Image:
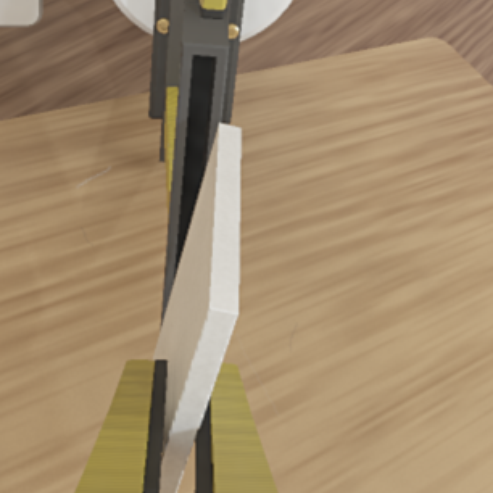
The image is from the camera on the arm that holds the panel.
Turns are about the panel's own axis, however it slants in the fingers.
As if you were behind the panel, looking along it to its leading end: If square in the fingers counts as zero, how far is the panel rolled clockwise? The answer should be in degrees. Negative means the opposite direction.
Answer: 10
